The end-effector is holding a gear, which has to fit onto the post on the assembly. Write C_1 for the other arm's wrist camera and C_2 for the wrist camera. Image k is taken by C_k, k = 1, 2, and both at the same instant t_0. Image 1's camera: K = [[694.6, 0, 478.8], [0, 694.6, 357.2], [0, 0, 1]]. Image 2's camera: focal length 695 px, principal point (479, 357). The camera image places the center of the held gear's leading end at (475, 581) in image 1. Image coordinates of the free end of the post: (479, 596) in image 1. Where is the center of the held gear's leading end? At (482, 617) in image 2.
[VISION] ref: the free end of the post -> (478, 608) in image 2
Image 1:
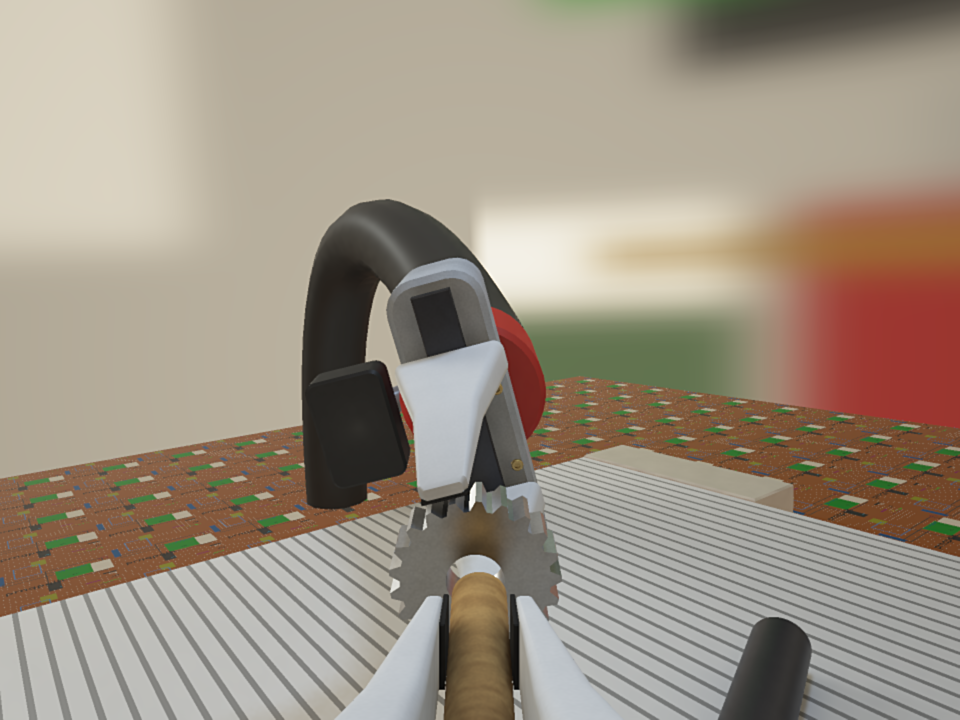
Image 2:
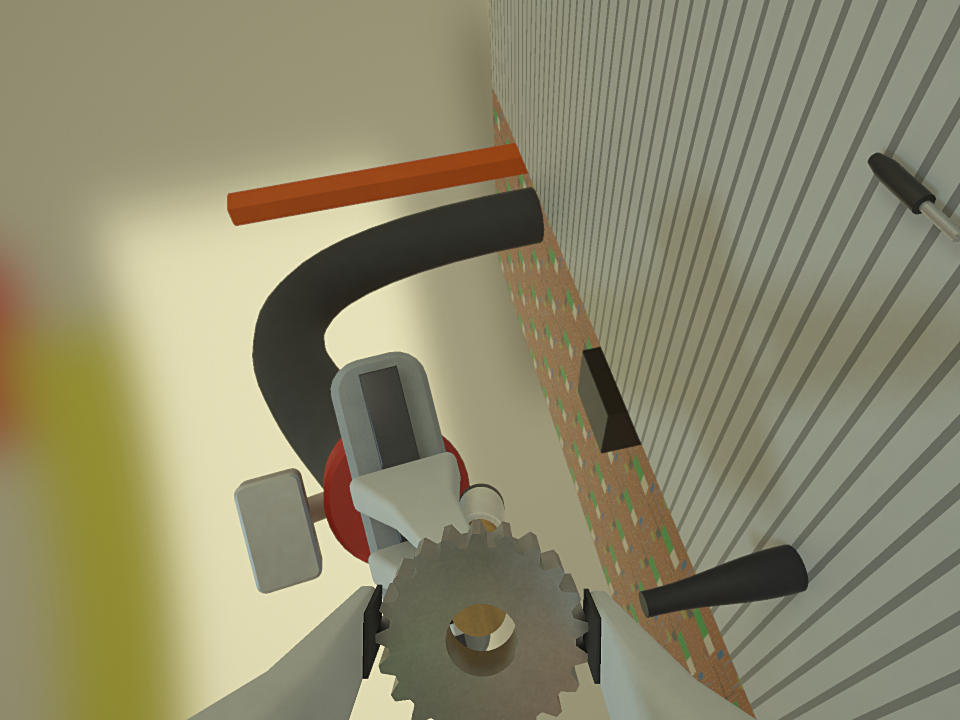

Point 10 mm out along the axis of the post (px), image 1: (479, 574)
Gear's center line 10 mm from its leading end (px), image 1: (475, 561)
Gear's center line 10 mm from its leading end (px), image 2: (482, 636)
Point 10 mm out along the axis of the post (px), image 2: (477, 625)
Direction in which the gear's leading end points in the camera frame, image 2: [0.01, -0.02, 1.00]
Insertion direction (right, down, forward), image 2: [0.01, -0.01, 1.00]
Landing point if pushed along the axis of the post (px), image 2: (482, 603)
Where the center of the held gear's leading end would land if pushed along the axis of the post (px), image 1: (475, 601)
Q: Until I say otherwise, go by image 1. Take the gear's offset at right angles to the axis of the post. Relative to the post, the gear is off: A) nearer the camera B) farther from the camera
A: B
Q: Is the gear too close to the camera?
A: No.
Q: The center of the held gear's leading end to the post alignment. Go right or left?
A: Right
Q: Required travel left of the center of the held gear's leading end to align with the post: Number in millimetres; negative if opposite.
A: -1
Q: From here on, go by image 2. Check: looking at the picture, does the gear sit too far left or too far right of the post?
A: Too far right
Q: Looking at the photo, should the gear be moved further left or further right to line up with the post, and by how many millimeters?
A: Further left, 1 mm
